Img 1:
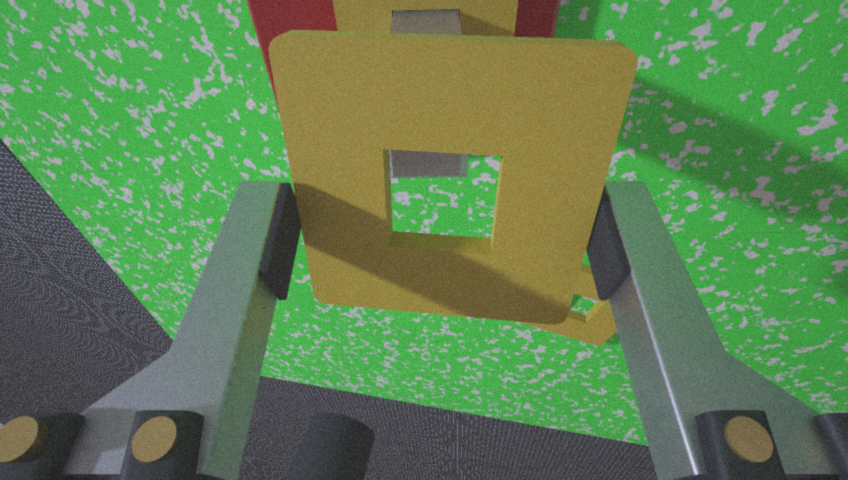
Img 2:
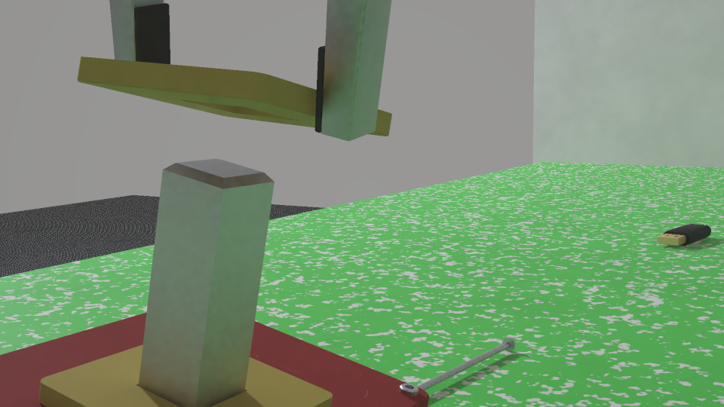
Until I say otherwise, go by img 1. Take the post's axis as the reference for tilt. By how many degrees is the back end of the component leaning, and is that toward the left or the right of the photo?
6°, toward the left.
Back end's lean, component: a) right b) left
b
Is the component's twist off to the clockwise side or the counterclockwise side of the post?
clockwise
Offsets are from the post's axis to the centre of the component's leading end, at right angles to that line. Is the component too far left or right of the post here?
right
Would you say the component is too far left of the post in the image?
No
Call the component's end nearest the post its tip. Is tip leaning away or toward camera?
away
